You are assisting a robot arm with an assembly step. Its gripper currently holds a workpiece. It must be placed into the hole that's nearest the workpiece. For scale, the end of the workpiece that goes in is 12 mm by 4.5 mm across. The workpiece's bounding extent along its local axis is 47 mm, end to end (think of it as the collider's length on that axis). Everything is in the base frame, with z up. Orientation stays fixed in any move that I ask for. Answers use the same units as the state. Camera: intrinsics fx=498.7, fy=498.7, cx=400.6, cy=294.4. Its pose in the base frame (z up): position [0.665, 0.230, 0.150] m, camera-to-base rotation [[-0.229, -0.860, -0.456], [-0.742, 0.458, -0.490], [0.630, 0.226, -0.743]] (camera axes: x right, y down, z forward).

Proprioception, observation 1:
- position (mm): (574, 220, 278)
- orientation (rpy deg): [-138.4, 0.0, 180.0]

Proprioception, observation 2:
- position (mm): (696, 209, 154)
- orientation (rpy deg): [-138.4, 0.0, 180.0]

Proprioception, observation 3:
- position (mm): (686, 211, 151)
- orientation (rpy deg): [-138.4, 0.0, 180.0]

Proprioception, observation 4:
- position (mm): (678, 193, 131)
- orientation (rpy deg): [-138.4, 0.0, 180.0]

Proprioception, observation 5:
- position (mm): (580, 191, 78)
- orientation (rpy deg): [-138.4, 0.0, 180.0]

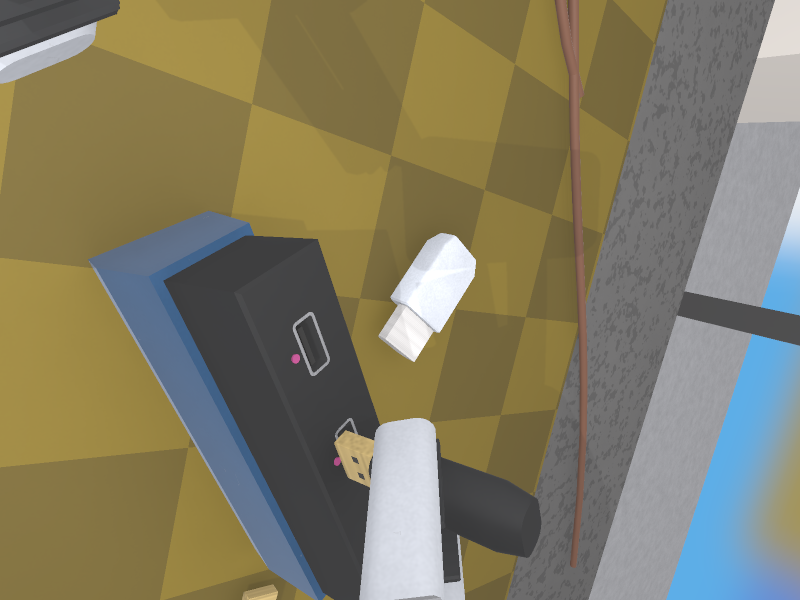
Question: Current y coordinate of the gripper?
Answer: 191 mm
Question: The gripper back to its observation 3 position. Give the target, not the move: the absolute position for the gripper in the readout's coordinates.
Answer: (686, 211, 151)
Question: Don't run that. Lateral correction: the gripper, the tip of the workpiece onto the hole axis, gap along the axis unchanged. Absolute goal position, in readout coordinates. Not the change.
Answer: (580, 188, 77)
